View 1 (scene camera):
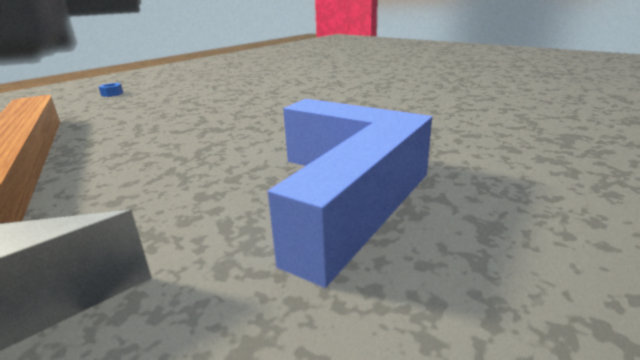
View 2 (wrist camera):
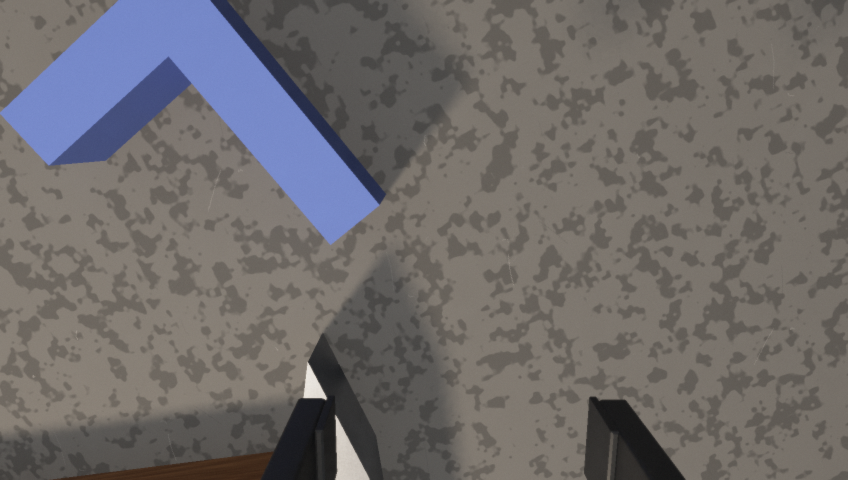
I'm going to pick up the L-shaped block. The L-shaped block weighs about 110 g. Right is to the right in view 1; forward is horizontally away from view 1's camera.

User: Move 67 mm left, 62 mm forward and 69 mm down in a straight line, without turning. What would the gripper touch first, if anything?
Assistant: The hammer
